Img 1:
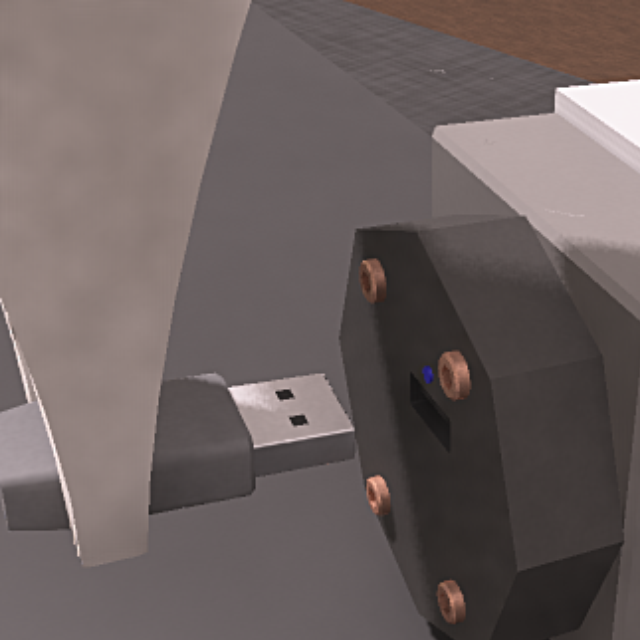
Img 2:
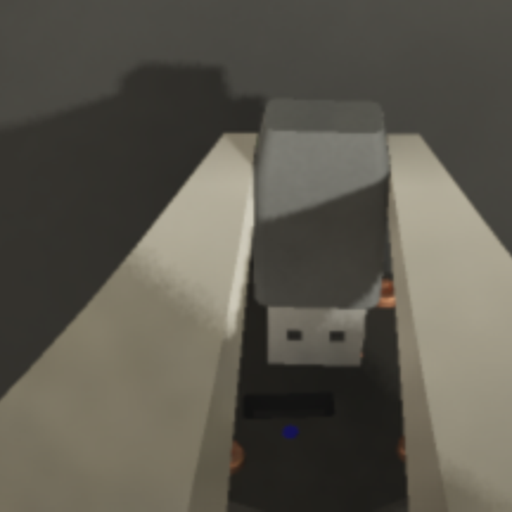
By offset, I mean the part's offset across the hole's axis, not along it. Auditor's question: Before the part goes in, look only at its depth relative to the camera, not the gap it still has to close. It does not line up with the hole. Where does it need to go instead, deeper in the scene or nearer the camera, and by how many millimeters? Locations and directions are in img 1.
Nearer the camera, 3 mm

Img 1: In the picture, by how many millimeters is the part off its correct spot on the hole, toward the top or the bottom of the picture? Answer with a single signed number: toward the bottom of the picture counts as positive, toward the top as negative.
-2 mm

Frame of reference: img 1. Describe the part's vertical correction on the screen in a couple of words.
Move it down

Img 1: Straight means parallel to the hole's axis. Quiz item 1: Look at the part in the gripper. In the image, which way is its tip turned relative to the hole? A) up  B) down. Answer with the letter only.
B

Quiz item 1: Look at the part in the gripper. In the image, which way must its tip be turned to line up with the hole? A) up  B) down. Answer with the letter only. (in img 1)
A
